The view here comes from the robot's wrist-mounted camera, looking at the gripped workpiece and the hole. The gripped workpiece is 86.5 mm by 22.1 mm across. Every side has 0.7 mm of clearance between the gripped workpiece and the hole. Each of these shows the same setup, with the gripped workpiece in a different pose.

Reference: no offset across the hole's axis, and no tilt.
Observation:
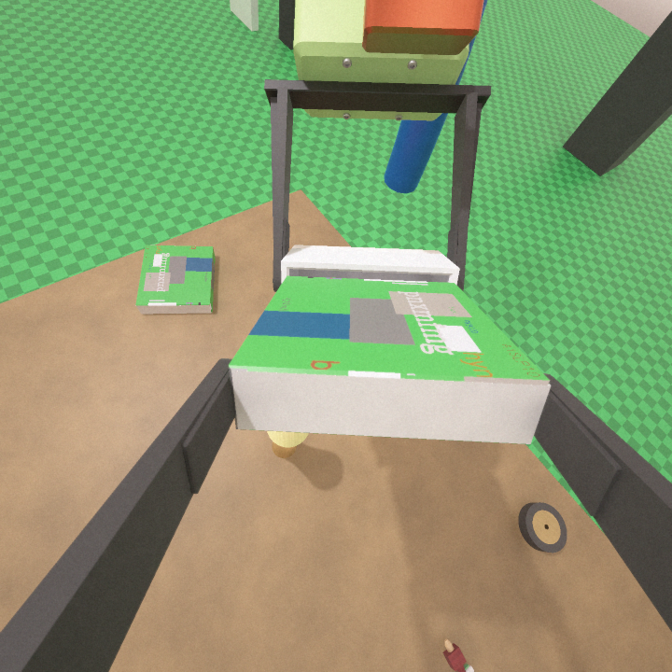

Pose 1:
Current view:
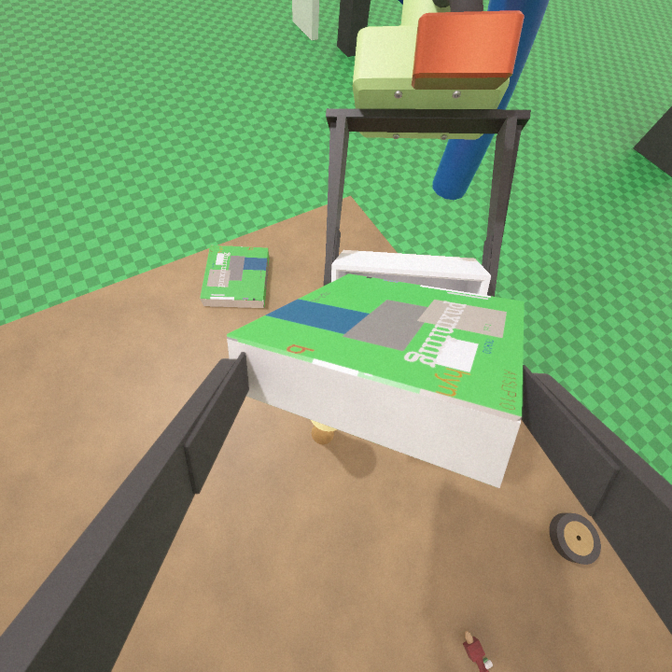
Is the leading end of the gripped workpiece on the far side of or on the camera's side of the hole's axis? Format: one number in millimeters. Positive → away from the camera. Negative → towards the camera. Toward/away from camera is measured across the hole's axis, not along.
-5.5

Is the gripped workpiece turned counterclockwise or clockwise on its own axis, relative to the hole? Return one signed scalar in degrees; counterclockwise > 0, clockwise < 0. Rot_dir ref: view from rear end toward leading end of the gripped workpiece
0

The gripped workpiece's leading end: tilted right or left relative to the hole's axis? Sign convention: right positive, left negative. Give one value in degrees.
17

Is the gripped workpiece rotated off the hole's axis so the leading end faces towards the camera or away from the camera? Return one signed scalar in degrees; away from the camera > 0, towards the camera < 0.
4

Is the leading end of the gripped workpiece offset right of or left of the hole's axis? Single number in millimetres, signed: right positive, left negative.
9.7

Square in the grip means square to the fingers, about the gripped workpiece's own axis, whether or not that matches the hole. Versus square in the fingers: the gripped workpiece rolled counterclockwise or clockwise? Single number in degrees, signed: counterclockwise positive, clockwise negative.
0
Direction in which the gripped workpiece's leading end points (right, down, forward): [0.45, -0.36, 0.82]
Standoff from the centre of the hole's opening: 41.8 mm

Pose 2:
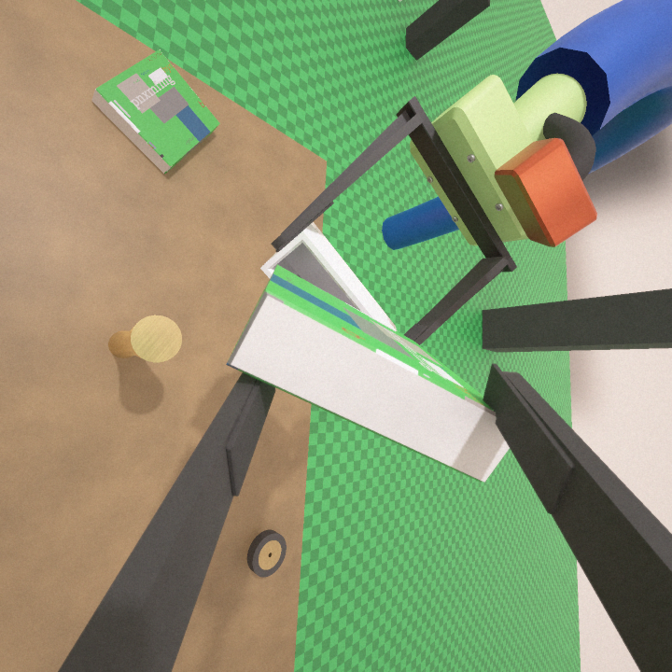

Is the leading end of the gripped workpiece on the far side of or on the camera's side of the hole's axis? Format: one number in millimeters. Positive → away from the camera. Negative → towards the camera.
-2.3

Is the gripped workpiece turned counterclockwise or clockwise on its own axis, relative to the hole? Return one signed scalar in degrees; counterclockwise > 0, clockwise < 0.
21

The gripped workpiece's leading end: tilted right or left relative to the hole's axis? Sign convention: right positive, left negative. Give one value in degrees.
-9

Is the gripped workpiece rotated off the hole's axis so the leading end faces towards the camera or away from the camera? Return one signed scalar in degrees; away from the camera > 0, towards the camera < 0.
10

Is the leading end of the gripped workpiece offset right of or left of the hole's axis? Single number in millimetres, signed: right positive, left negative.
2.1

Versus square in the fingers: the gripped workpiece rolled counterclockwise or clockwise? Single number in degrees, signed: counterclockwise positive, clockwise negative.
-28
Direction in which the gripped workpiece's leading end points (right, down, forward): [-0.13, -0.26, 0.96]
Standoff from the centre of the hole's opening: 16.4 mm

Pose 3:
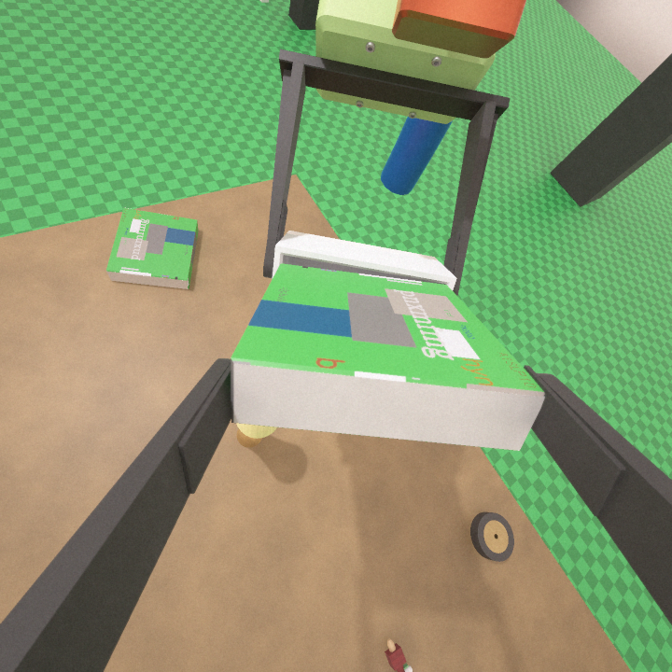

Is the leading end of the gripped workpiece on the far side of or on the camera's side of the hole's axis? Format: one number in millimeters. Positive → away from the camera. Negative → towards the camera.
0.1

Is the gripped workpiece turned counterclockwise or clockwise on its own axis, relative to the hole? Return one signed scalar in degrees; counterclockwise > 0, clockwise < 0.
2

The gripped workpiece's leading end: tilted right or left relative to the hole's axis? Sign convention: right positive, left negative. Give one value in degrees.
-1

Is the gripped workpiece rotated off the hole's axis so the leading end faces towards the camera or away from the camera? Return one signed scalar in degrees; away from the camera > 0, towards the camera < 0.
-1

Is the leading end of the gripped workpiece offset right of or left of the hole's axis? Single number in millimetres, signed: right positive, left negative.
-0.1

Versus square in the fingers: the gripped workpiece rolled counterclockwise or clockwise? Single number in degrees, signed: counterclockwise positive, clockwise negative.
-6
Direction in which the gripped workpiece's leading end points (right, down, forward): [-0.01, -0.45, 0.89]
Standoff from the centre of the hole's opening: 4.1 mm

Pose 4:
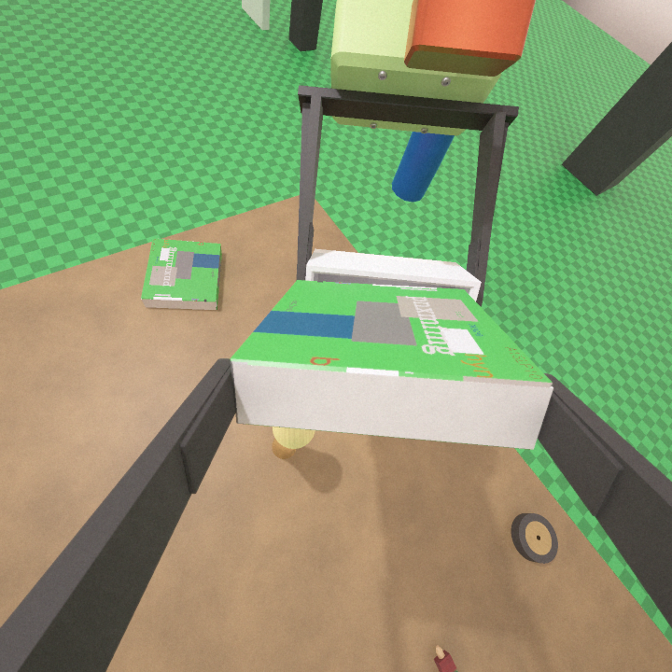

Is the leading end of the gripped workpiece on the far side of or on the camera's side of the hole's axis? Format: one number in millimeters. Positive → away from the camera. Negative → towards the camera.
-4.4

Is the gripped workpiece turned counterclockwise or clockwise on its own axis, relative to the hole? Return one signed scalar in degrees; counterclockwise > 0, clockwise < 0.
3

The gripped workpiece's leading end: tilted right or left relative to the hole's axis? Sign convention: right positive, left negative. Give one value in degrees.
3

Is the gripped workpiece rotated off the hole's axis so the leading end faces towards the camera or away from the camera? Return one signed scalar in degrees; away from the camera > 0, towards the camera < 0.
2

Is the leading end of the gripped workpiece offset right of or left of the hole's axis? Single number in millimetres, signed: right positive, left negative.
-6.8

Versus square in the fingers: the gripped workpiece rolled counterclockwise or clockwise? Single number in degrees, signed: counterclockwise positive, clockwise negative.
0
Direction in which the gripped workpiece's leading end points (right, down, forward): [0.10, -0.39, 0.92]
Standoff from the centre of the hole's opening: 11.7 mm

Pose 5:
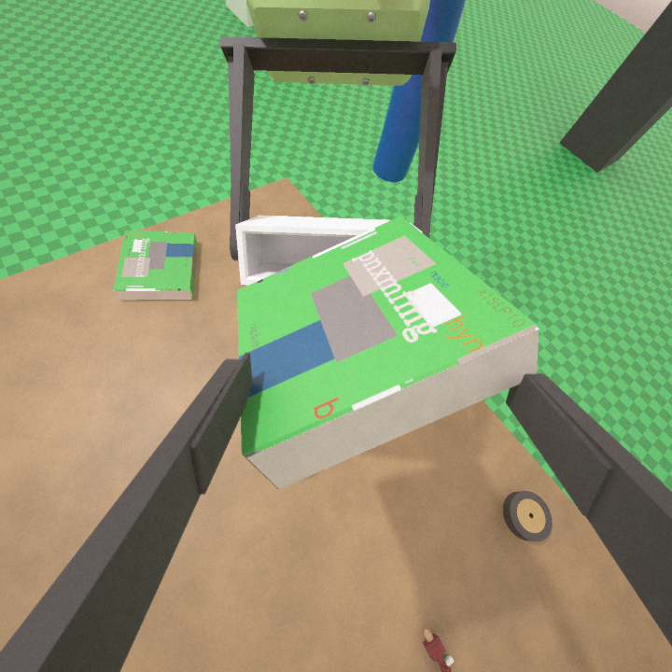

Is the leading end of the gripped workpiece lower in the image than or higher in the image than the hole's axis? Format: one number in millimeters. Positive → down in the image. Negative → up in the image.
3.1

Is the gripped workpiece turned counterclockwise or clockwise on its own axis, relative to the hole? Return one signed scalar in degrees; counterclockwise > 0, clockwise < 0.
23

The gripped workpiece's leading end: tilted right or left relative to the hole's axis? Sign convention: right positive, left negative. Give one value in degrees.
-16

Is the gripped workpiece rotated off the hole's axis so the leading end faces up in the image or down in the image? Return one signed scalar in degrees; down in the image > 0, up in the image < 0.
-12

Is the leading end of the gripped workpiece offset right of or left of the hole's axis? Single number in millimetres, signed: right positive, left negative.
-0.1

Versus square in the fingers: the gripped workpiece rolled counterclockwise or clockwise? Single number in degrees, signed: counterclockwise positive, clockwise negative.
21
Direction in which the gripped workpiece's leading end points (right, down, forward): [-0.24, -0.58, 0.78]

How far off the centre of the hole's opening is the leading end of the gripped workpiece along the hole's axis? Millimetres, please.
Unclear from nearly end-on: about 0 to 18 mm. A look from the side would help.

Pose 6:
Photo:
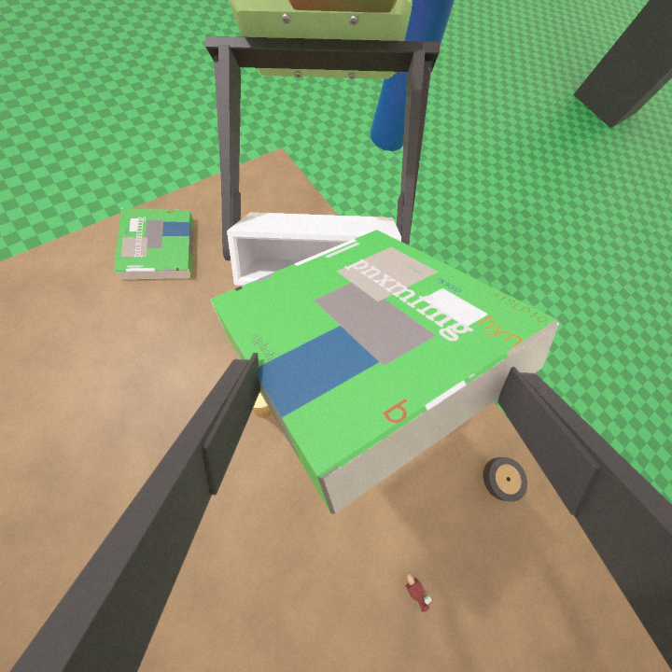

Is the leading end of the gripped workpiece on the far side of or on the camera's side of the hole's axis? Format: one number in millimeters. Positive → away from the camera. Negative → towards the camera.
-2.6

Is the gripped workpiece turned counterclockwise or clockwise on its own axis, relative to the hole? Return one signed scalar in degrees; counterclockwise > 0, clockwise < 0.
12

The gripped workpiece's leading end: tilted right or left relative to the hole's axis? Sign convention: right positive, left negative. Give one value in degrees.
-33

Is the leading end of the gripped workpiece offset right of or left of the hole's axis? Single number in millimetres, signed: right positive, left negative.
-1.9

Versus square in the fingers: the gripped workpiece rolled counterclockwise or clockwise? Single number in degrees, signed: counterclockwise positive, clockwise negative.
11
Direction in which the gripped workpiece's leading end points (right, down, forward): [-0.52, -0.51, 0.69]
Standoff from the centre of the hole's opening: 35.7 mm

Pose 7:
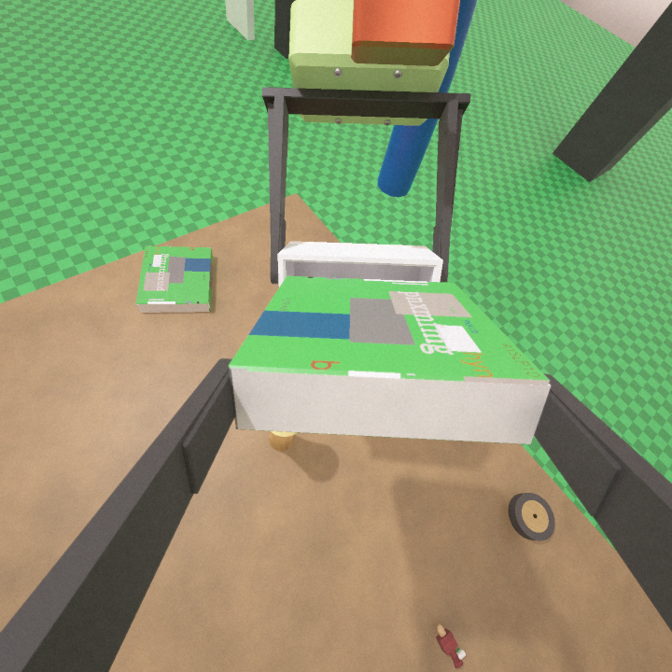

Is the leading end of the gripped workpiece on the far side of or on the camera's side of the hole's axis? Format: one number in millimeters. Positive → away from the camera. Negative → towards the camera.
1.8

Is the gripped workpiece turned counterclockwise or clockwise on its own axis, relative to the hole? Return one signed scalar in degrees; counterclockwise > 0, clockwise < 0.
0

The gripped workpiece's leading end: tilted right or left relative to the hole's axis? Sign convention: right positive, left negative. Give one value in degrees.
1

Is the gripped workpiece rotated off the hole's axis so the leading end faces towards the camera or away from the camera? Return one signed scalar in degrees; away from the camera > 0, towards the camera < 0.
-1

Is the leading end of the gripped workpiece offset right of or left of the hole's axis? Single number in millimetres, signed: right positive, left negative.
4.2

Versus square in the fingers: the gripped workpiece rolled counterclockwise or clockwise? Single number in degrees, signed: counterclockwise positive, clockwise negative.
0
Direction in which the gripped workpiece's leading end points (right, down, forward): [0.04, -0.42, 0.91]
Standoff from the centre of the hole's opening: 26.0 mm
